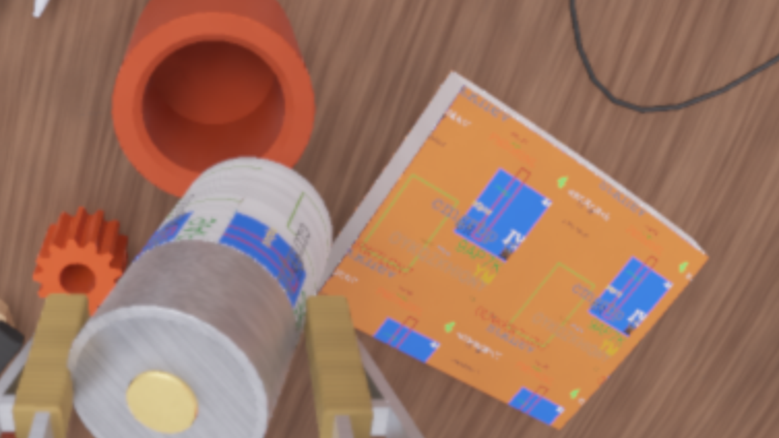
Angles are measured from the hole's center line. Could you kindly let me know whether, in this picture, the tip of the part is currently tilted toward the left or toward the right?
The tip is tilted toward the right.
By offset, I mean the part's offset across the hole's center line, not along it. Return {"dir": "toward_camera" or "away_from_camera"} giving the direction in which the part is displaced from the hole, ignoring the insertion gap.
{"dir": "away_from_camera"}
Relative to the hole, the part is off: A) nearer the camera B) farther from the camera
B
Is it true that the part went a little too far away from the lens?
Yes
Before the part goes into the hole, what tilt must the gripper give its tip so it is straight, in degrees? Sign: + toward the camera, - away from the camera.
+2°
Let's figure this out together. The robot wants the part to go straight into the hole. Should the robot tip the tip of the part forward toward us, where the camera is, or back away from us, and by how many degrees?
Forward toward us, 2 degrees.
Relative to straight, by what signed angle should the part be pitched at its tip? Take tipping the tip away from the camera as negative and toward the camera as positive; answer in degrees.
+2°
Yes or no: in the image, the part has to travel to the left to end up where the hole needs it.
Yes
